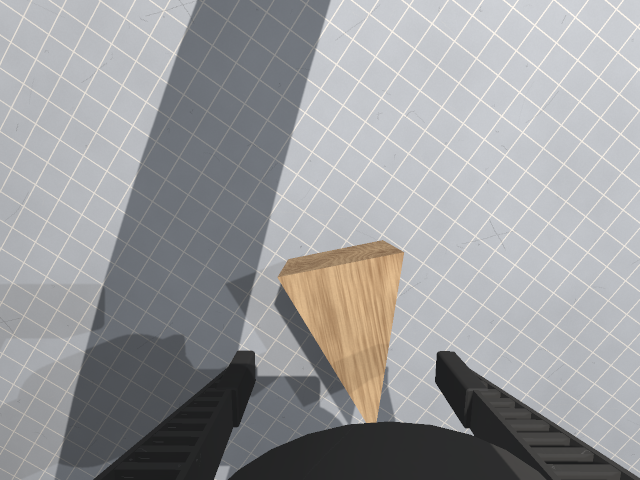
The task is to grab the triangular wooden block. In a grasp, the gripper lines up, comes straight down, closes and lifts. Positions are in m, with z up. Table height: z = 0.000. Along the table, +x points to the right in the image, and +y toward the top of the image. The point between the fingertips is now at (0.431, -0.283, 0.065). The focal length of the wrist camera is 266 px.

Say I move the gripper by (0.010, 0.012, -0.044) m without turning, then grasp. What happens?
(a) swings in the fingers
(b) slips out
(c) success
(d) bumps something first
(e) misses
c

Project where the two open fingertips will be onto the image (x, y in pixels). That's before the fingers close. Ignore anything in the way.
(291, 300) and (421, 300)

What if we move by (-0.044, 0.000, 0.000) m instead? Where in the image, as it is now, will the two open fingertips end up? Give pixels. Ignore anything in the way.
(148, 366) and (327, 366)

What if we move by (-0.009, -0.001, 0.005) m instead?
(228, 376) and (417, 377)
